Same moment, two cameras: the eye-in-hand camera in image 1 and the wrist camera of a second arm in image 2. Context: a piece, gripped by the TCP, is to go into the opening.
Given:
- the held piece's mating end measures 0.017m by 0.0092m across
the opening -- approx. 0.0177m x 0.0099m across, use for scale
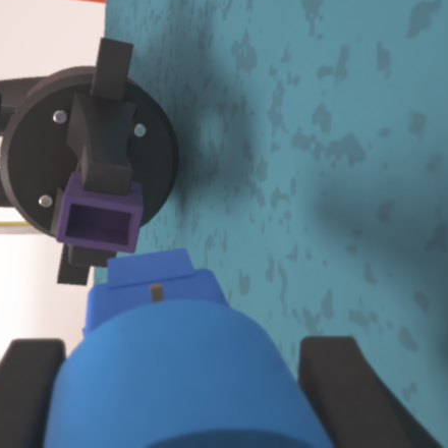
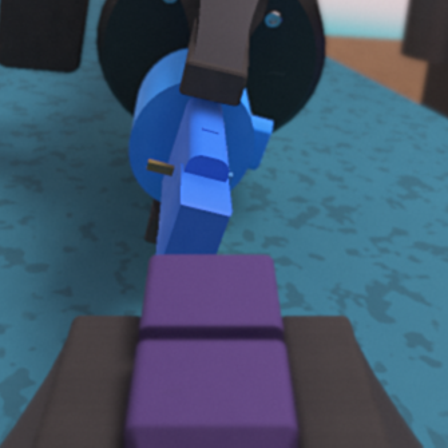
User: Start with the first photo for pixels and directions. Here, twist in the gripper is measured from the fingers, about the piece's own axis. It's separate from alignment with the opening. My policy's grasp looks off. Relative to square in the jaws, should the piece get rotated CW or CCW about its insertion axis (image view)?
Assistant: CW
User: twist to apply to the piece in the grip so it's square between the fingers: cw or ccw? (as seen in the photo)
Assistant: cw
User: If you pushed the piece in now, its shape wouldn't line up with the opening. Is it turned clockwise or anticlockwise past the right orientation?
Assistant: It's turned anticlockwise past it.
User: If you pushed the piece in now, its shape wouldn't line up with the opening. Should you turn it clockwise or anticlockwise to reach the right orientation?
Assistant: Turn it clockwise.
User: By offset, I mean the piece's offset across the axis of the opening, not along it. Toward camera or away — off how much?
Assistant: 1.2 mm toward the camera.
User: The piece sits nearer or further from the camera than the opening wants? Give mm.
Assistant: Nearer, 1.2 mm.
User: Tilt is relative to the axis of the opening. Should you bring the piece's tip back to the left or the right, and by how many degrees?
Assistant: The right, 2°
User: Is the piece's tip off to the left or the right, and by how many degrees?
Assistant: The left, 2°
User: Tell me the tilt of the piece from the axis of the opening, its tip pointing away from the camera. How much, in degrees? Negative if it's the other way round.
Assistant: 2
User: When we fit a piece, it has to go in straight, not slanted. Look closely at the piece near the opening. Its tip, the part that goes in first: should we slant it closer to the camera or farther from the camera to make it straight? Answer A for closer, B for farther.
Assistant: A
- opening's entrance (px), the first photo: (99,224)
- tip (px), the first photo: (149,271)
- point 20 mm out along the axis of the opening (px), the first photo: (95,257)
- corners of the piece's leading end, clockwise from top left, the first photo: (109,258), (183,247), (186,284), (114,295)
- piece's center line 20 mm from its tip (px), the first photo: (158,322)
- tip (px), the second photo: (192,249)
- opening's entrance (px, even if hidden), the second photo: (211,328)
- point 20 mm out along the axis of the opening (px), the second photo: (211,227)
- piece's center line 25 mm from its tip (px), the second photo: (191,175)
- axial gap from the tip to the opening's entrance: 2.99 cm
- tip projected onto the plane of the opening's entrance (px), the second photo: (185,399)
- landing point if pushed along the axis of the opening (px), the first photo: (143,220)
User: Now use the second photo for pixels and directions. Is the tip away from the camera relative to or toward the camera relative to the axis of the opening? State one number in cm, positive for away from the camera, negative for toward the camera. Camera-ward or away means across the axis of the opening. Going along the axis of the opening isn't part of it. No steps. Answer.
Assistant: 1.17
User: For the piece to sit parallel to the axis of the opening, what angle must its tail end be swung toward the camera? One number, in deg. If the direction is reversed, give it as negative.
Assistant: 2
